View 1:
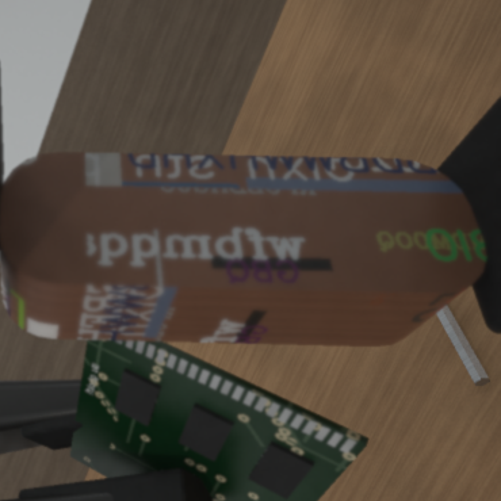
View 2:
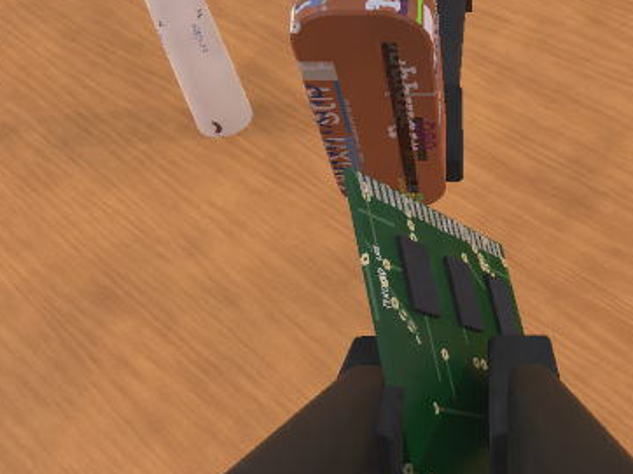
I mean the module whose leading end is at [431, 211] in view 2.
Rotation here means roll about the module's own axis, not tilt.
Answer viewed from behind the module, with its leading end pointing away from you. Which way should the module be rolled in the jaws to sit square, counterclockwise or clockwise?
clockwise
